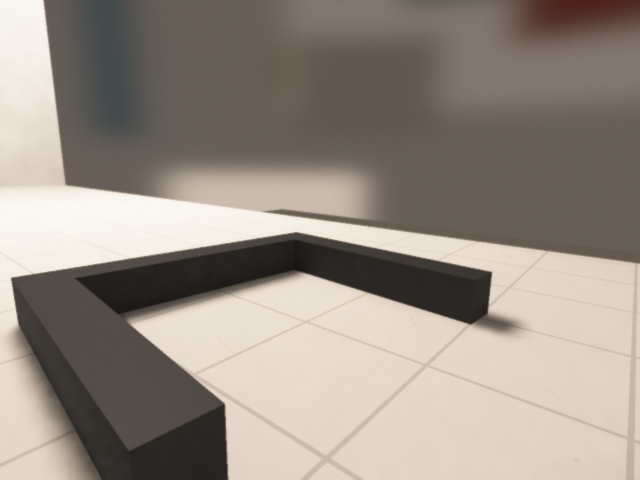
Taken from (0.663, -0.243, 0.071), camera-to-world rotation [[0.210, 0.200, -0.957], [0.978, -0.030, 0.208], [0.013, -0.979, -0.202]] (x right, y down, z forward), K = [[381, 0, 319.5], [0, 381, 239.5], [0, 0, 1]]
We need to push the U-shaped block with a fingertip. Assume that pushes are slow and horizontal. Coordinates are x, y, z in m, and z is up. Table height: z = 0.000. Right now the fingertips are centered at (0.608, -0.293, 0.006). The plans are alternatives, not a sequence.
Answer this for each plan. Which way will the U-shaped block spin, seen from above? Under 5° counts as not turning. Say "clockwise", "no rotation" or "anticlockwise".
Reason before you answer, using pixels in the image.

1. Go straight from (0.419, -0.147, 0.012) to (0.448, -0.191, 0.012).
Center of mass: (241, 286)
Path: (379, 249) to (327, 262)
Looking along the push, its line passes 0.001 m left of the center of mass.
That leaves almost no lever to turn it.
Answer: no rotation

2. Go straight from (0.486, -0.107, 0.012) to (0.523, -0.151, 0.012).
Center of mass: (241, 286)
Path: (492, 274) to (458, 303)
Looking along the push, its line passes 0.092 m left of the center of mass.
Pushing on the left turns it clockwise.
Answer: clockwise

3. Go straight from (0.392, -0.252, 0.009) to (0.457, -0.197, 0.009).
Center of mass: (241, 286)
Path: (225, 249) to (320, 271)
Looking along the push, its line passes 0.049 m left of the center of mass.
Pushing on the left turns it clockwise.
Answer: clockwise

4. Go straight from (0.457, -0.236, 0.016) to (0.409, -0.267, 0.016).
Center of mass: (241, 286)
Path: (252, 263) to (201, 246)
Looking along the push, its line passes 0.018 m right of the center of mass.
Pushing on the right turns it counterclockwise.
Answer: anticlockwise

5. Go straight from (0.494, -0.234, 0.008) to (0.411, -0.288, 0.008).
Center of mass: (241, 286)
Path: (260, 301) to (167, 260)
Looking along the push, its line passes 0.001 m left of the center of mass.
That leaves almost no lever to turn it.
Answer: no rotation

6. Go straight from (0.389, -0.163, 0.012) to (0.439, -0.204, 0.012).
Center of mass: (241, 286)
Path: (345, 241) to (303, 260)
Looking along the push, its line passes 0.003 m left of the center of mass.
That leaves almost no lever to turn it.
Answer: no rotation

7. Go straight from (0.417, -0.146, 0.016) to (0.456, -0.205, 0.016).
Center of mass: (241, 286)
Path: (380, 243) to (306, 260)
The line of the push goes through the center of mass.
That leaves almost no lever to turn it.
Answer: no rotation

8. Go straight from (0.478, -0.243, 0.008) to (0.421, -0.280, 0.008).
Center of mass: (241, 286)
Path: (239, 291) to (178, 264)
The line of the push goes through the center of mass.
That leaves almost no lever to turn it.
Answer: no rotation
